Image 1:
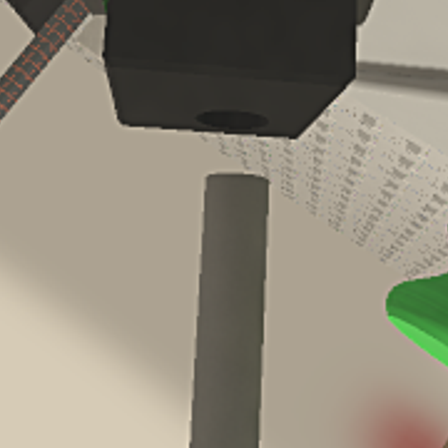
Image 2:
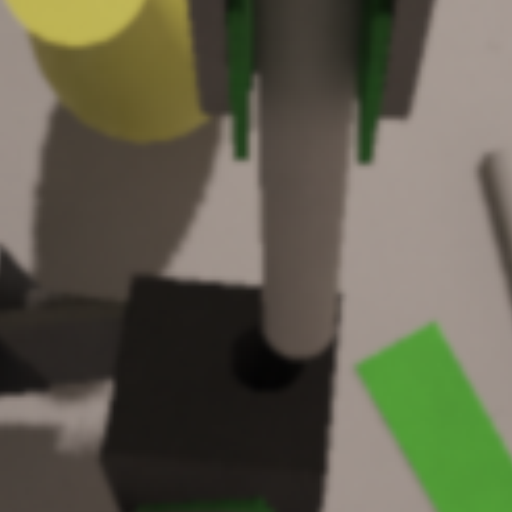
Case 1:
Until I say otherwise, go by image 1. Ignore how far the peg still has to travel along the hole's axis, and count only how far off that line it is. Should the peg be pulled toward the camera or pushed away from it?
pulled

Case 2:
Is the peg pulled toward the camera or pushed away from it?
pushed

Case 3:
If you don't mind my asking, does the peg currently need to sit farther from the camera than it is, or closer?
closer

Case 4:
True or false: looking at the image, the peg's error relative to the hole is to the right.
True

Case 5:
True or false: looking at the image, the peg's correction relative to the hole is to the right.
False
